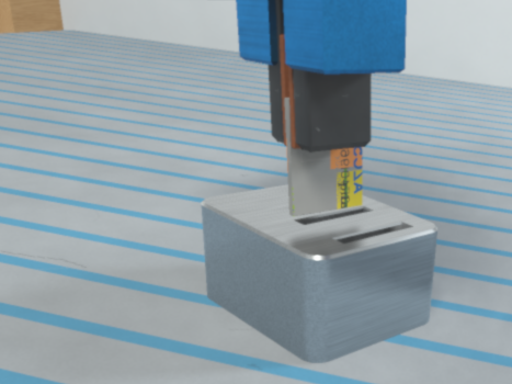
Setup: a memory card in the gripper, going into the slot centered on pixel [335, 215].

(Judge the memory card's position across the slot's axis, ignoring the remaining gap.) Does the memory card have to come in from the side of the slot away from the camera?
No

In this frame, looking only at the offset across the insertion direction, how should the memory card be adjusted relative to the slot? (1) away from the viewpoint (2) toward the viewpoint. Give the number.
1

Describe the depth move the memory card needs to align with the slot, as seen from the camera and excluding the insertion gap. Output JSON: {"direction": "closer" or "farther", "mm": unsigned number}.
{"direction": "farther", "mm": 7.7}

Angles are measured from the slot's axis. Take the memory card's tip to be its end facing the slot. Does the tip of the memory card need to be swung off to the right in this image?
No.

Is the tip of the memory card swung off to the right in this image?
Yes.

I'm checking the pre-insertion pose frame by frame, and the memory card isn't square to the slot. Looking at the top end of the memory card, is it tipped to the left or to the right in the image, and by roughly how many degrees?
To the left, about 2.1°

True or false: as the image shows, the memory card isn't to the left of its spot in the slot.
False

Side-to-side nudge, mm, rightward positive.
2.4 mm

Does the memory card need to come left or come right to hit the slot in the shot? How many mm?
Right, 2.4 mm

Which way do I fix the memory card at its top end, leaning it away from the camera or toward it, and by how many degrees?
Toward the camera, 2.6°

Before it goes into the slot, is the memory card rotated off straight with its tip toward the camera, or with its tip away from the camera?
It's rotated with its tip toward the camera.
